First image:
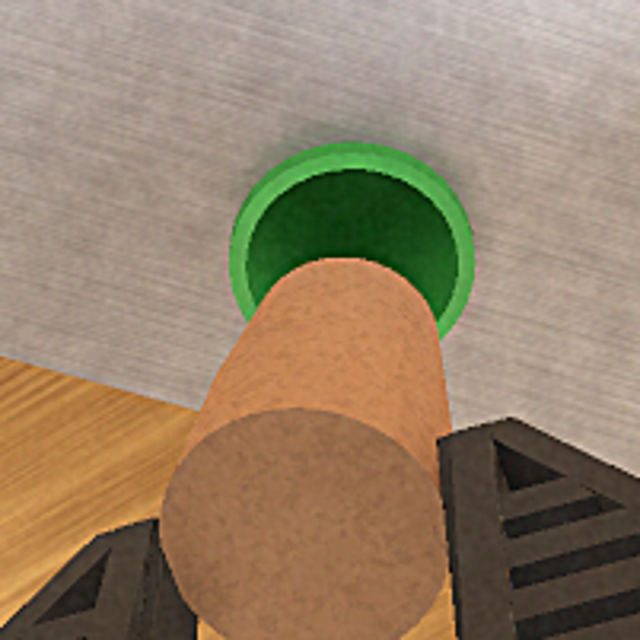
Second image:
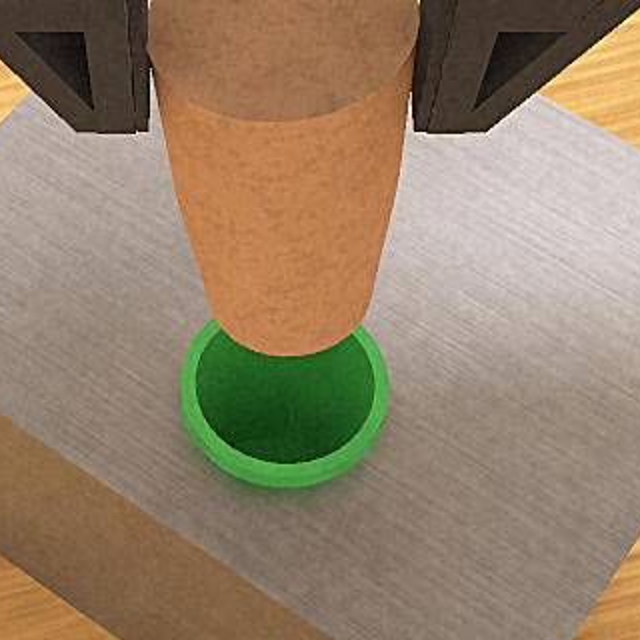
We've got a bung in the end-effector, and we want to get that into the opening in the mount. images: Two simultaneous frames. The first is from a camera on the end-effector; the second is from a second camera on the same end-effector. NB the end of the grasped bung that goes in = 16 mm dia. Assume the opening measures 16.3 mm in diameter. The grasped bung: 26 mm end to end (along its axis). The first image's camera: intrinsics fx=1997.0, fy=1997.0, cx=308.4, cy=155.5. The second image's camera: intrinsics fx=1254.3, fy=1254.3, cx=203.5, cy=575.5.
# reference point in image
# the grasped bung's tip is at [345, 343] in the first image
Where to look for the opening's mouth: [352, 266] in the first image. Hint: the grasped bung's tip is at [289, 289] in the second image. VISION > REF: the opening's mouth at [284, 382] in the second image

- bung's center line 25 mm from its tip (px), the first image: [306, 528]
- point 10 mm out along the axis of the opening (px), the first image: [354, 327]
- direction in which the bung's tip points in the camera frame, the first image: [0.11, -0.34, 0.93]
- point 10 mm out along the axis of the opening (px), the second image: [292, 322]
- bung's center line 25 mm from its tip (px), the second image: [281, 35]
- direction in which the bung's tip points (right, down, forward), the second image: [0.08, 0.43, 0.90]
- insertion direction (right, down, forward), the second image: [0.00, 0.36, 0.93]
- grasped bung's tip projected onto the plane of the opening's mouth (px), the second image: [280, 375]
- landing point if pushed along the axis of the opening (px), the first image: [343, 259]

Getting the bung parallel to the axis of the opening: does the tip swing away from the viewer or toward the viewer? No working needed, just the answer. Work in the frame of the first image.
toward

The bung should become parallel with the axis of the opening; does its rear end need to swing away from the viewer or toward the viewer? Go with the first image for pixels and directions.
away

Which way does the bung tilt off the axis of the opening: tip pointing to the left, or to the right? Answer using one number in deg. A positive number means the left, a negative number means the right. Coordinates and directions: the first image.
-5.8

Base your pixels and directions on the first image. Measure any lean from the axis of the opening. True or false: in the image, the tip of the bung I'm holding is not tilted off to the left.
True

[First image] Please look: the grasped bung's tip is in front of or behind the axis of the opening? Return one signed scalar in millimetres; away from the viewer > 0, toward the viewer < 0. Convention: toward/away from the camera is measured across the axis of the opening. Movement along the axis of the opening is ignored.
-0.7

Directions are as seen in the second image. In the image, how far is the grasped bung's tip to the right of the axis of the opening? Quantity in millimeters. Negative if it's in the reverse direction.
-0.5

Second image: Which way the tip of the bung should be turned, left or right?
It should be turned to the left.

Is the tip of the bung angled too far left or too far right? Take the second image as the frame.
Too far right
